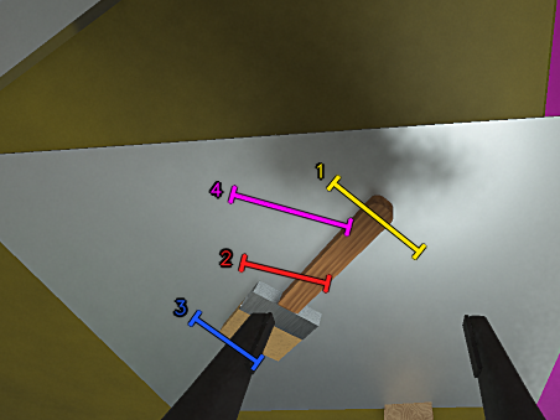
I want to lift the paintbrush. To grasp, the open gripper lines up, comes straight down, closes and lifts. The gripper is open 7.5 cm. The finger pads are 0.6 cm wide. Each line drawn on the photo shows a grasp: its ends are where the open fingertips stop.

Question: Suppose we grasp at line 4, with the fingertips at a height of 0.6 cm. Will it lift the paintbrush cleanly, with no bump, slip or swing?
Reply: No
